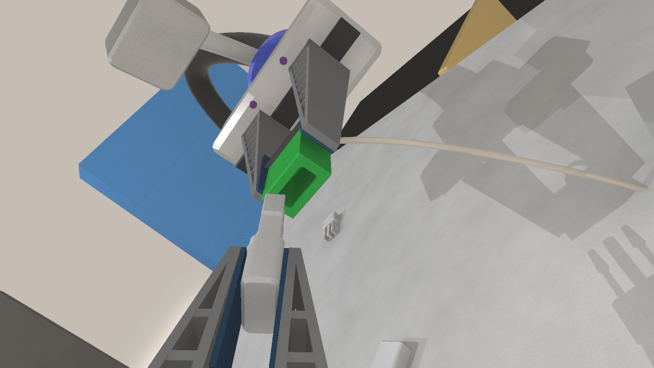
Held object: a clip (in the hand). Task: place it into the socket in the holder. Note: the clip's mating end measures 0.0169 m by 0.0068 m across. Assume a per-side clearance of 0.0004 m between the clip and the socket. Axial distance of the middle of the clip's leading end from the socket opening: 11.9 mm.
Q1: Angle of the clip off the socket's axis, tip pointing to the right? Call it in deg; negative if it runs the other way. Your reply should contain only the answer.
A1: -1
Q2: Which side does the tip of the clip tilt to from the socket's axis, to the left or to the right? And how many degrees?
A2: left, 1°
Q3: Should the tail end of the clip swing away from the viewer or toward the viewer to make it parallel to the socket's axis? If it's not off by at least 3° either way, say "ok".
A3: ok
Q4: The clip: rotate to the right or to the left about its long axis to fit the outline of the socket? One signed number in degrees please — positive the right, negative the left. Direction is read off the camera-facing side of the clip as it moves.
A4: 32
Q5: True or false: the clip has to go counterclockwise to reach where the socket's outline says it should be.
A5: False.
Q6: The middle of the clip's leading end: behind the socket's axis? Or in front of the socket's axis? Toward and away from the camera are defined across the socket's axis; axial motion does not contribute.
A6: behind
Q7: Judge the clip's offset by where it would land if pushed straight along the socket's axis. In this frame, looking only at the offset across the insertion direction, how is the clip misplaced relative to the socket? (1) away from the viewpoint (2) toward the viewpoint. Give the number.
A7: 1
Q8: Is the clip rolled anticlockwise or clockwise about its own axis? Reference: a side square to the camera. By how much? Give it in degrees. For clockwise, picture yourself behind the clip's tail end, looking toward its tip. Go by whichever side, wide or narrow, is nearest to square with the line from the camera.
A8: anticlockwise, 6°
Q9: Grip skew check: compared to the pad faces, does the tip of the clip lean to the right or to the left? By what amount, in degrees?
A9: left, 1°
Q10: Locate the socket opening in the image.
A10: [295, 187]
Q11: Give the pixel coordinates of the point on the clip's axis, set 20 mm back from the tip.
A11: [269, 249]
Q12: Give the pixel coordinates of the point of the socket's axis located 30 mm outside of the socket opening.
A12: [290, 236]
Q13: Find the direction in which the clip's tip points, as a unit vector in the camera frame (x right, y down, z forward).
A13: [-0.02, -0.51, 0.86]
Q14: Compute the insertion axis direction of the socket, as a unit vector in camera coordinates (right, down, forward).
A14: [-0.01, -0.49, 0.87]
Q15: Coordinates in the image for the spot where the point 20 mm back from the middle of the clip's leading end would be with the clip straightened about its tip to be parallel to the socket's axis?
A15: [268, 248]
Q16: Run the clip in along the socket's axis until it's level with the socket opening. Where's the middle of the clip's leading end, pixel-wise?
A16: [277, 194]
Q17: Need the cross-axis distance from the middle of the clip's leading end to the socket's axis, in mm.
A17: 7.5 mm
